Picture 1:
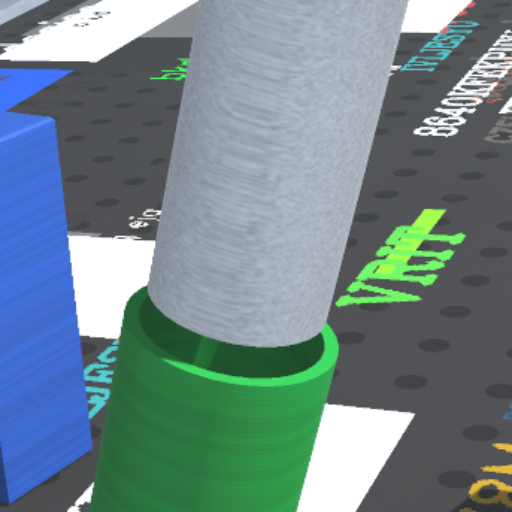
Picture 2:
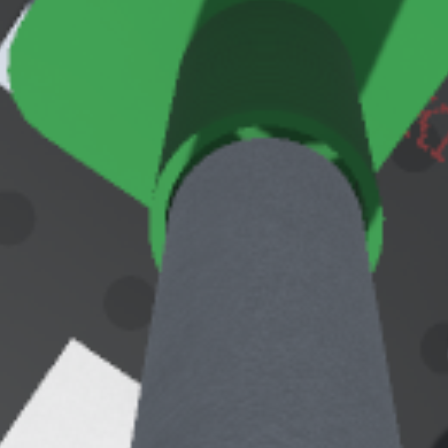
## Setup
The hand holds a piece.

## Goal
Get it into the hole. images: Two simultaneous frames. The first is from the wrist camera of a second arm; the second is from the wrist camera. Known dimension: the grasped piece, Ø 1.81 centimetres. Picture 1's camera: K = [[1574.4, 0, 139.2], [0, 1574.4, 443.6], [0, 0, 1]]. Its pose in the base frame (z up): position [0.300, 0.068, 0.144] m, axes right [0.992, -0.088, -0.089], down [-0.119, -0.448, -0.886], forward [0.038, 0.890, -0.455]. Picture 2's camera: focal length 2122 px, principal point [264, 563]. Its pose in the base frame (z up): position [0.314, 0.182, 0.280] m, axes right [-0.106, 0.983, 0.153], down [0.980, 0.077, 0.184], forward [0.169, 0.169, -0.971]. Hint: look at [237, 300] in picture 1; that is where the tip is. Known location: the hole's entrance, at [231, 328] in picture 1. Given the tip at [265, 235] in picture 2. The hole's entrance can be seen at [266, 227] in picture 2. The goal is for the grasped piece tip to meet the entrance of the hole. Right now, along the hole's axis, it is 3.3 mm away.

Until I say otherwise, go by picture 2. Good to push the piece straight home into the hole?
Yes. It's lined up and straight, so push it straight in.
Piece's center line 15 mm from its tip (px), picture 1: [267, 161]
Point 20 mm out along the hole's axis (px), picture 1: [272, 143]
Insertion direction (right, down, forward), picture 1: [-0.16, 0.83, 0.54]
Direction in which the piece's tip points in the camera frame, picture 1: [-0.16, 0.83, 0.54]
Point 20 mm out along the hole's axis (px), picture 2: [266, 287]
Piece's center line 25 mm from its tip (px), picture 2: [265, 314]
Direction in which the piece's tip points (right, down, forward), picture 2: [0.00, -0.40, 0.92]
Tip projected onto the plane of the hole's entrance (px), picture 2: [265, 226]
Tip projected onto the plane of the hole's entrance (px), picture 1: [231, 328]
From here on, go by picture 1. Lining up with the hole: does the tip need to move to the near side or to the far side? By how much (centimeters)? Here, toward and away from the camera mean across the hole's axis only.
0.01 cm to the far side
